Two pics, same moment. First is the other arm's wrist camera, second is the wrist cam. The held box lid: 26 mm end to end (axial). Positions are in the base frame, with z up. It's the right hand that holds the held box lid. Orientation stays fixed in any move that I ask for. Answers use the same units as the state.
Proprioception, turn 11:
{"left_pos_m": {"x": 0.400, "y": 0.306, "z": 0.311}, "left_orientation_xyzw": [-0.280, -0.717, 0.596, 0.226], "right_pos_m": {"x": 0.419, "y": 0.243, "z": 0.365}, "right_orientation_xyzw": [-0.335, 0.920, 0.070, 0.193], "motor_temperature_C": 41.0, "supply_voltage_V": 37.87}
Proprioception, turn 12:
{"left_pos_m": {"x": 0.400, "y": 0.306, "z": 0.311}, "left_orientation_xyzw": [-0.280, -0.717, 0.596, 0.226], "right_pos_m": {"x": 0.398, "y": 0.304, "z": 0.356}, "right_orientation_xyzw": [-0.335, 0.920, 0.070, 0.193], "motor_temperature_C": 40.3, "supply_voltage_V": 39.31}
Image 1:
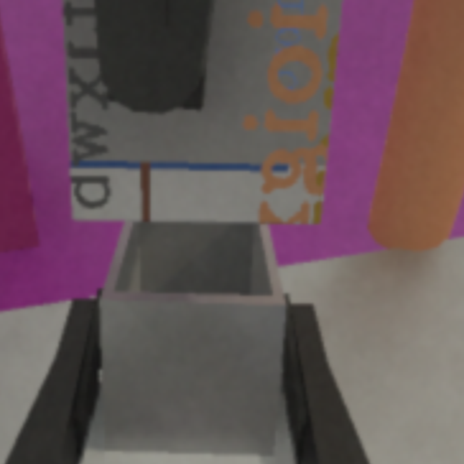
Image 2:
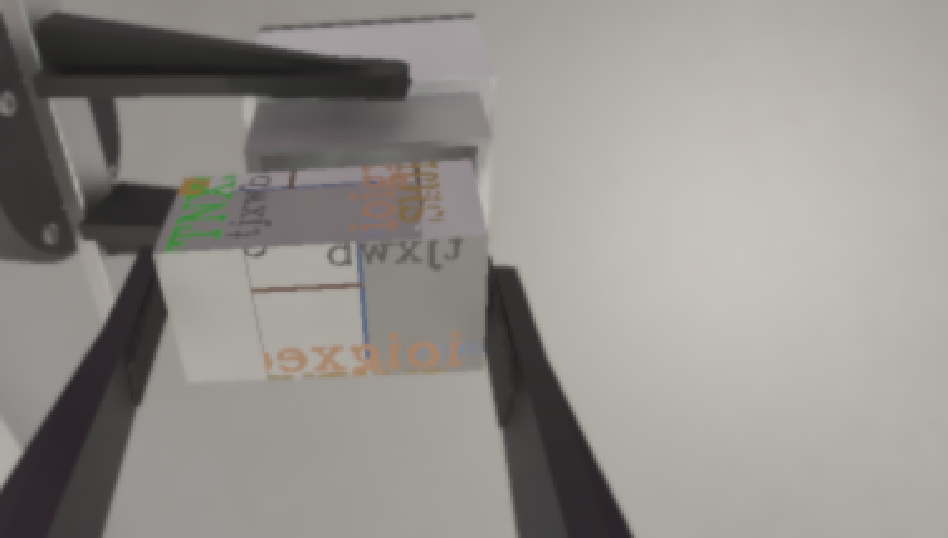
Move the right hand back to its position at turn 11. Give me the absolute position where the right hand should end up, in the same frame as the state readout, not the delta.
{"x": 0.419, "y": 0.243, "z": 0.365}
